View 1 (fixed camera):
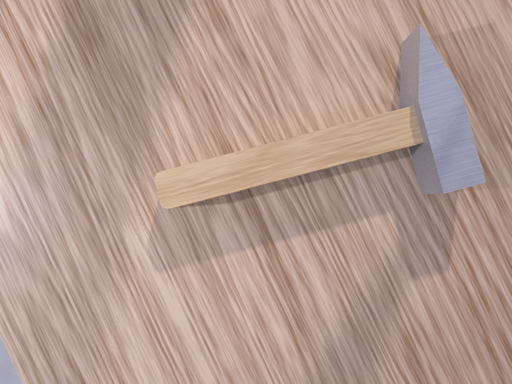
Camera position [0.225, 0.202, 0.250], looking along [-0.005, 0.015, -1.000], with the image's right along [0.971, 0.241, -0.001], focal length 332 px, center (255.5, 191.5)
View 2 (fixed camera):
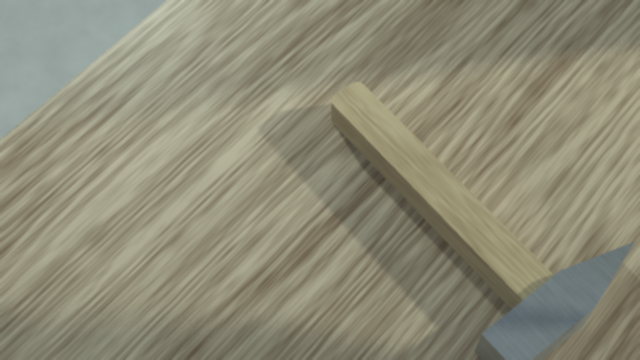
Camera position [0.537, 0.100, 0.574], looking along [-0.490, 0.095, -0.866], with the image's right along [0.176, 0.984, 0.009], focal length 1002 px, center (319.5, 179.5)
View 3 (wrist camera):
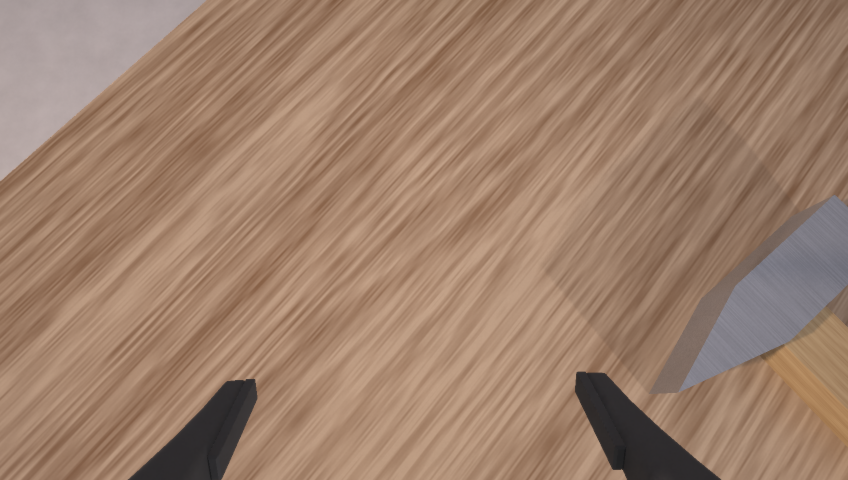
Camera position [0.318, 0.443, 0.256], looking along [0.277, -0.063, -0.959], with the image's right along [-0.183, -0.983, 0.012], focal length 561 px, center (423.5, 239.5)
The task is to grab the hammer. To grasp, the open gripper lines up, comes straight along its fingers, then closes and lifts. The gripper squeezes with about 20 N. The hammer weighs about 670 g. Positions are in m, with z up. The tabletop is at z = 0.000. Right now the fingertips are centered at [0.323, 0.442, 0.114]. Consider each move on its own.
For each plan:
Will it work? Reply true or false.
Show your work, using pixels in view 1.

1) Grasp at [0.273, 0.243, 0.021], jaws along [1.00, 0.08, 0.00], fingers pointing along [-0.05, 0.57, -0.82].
Open fingertips: [281, 146] and [392, 164]
Their height above the table: 0.021 m
Way in: a finger hits the hammer at [280, 151].
Answer: false

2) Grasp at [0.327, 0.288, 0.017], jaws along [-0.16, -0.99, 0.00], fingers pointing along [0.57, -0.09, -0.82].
Open fingertips: [404, 163] and [447, 62]
Their height above the table: 0.017 m
Way in: clear.
The fingers overlap it by 0.017 m from their tips.
They meet a corner or a slope.
That's too steep for friction to hold.
Answer: false
